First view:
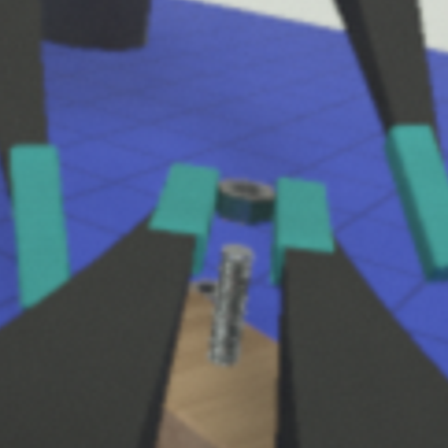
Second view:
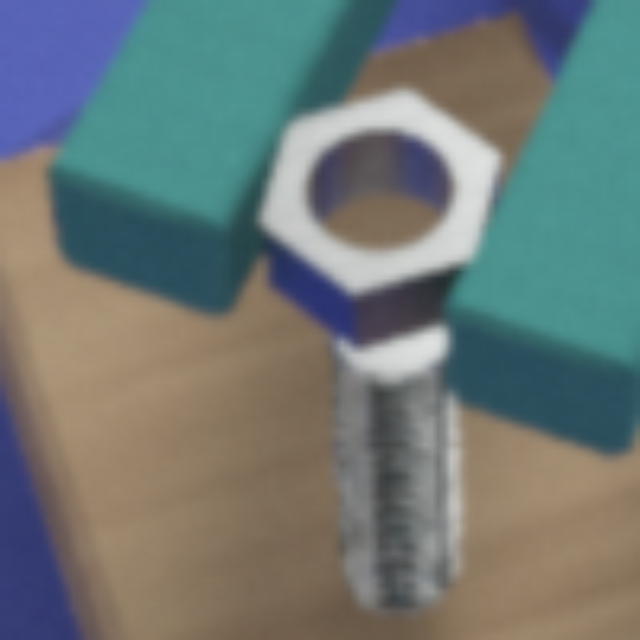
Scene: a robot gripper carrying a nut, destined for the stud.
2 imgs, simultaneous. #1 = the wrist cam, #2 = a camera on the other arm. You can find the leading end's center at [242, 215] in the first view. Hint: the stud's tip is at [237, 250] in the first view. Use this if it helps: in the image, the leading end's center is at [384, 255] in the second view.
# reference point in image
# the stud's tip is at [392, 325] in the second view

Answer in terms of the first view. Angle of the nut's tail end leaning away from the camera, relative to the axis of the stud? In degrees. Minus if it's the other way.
0

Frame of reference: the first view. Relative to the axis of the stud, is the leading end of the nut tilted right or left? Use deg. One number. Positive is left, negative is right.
1
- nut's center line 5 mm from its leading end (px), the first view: [246, 189]
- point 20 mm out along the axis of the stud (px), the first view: [252, 143]
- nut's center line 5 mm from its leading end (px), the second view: [380, 190]
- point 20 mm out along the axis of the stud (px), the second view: [386, 65]
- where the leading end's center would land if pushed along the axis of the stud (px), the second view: [387, 333]
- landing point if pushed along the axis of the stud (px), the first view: [238, 249]

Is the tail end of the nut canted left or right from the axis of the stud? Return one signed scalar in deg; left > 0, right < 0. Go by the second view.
1
